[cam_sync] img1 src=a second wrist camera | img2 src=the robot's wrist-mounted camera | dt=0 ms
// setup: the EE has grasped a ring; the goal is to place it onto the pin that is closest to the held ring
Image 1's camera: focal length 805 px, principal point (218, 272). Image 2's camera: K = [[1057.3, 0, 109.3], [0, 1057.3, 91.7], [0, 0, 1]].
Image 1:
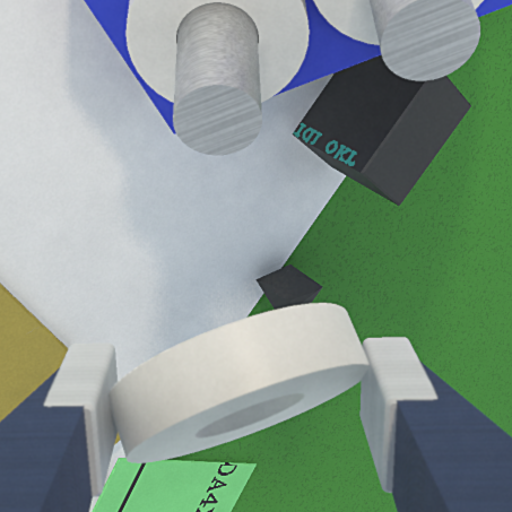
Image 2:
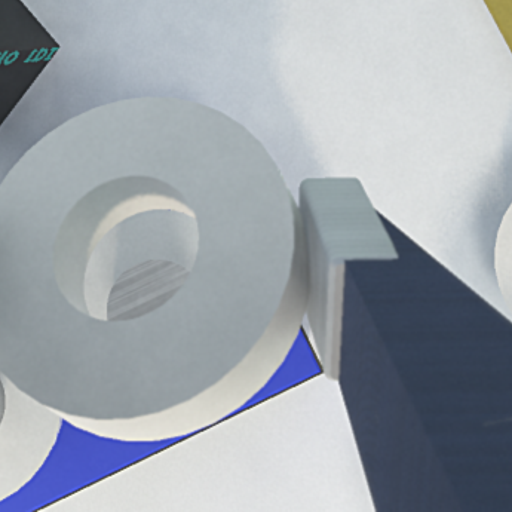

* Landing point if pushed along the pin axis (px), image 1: (226, 140)
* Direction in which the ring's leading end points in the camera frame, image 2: [0.36, 0.50, 0.79]
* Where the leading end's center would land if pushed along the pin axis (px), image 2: (147, 282)
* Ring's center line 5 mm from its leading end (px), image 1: (240, 388)
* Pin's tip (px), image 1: (217, 121)
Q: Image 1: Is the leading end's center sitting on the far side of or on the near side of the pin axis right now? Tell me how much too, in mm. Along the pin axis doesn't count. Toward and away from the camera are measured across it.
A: Far side, 4.6 mm
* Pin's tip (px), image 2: (157, 311)
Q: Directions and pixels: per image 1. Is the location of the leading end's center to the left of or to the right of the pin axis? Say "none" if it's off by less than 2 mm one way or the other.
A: none
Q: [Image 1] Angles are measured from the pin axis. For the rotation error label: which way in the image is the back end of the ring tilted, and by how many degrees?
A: Right, 19.5°
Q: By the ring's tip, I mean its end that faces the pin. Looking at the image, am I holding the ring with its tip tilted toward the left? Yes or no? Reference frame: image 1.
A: Yes
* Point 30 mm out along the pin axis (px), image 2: (161, 313)
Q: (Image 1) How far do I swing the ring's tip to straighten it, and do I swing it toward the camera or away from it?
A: 20.7°, away from the camera
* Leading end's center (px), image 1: (228, 357)
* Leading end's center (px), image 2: (151, 276)
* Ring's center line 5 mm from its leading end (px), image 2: (137, 260)
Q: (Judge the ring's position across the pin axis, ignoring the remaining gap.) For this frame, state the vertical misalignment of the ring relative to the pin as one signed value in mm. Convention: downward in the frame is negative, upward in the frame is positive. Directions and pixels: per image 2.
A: +4.6 mm
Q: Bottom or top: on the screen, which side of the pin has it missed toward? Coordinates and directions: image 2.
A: top
